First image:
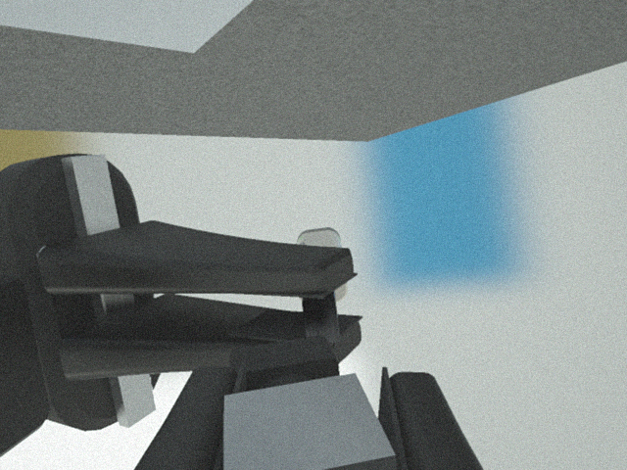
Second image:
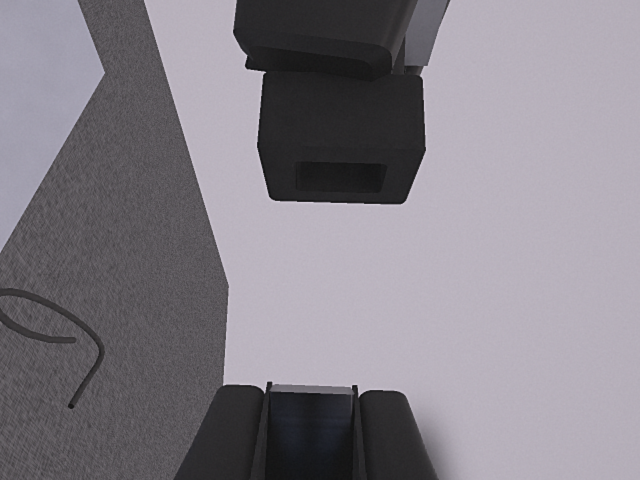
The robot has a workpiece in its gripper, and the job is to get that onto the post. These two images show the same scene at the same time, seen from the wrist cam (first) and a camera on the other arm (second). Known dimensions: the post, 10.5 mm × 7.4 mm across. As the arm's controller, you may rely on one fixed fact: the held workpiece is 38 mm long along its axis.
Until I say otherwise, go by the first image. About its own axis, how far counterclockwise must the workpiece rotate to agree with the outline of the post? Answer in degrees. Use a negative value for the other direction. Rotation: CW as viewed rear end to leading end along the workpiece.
+1
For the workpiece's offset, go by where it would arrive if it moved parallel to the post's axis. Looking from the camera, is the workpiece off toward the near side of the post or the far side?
Far side
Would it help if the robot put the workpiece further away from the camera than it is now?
No
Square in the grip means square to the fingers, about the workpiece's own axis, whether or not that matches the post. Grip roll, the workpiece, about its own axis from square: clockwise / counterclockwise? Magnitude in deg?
8° counterclockwise
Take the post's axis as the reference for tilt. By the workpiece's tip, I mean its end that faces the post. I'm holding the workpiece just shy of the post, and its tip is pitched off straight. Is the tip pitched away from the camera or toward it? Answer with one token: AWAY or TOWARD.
AWAY
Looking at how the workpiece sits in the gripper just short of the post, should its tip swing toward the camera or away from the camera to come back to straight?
Its tip should swing 2° toward the camera.
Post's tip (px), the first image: [321, 321]
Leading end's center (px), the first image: [284, 395]
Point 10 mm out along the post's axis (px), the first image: [321, 339]
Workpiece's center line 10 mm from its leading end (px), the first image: [291, 428]
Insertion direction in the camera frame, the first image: [0.01, -0.18, 0.98]
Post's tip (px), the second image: [312, 389]
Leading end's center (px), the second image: [339, 178]
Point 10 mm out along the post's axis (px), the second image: [315, 310]
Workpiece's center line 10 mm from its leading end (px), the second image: [340, 109]
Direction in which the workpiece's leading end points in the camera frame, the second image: [-0.03, 0.94, -0.33]
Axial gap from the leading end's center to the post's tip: 26 mm
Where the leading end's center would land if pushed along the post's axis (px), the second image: [331, 396]
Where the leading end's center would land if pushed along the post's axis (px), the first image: [293, 334]
